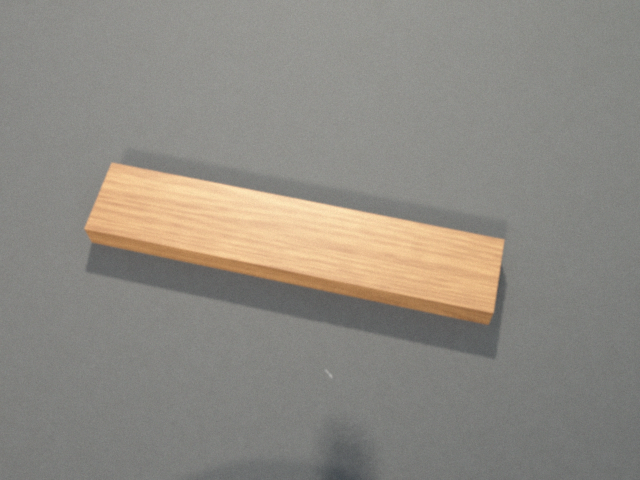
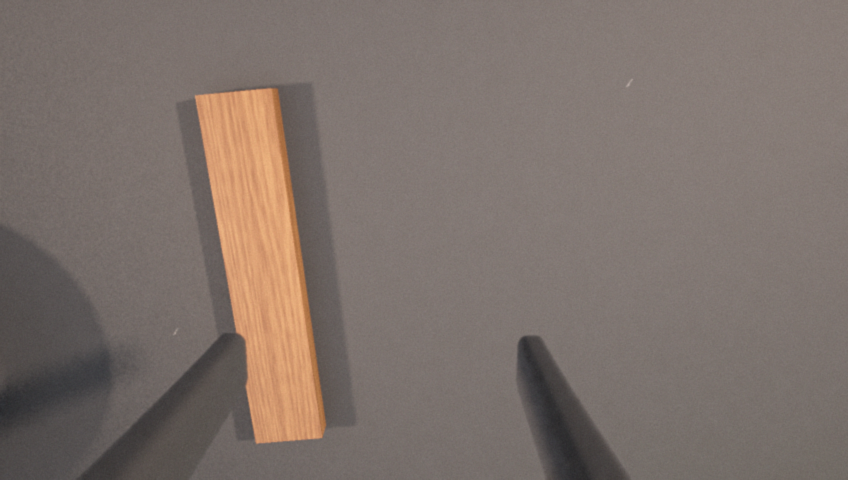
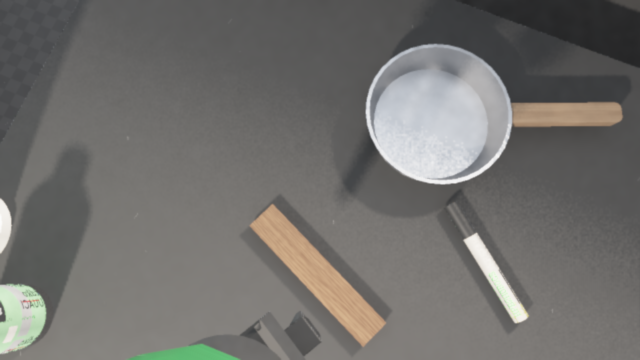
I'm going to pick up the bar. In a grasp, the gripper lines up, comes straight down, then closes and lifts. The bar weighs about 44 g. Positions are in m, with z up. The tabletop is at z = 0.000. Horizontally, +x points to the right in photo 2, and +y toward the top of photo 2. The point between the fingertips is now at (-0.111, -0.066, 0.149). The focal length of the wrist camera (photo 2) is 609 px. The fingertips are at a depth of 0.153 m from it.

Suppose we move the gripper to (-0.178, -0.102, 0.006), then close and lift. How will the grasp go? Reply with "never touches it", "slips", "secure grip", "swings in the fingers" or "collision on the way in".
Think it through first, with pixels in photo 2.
Open fingertips: (197, 302) and (335, 304)
Their height above the table: 0.006 m
Way in: clear.
The fingers overlap it by 0.006 m from their tips.
Width at the pads: 0.034 m
Once gripped, the pads press on it about 5° from head-on.
Weight: about 44 g
Center of mass: (266, 274), 0.015 m horizontally from the middle of where it's gripped
The pads can hold that.
Answer: secure grip

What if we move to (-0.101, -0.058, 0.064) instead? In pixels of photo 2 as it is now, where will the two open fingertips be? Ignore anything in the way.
(333, 245) and (510, 247)

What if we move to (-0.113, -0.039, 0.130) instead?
(252, 237) and (502, 240)
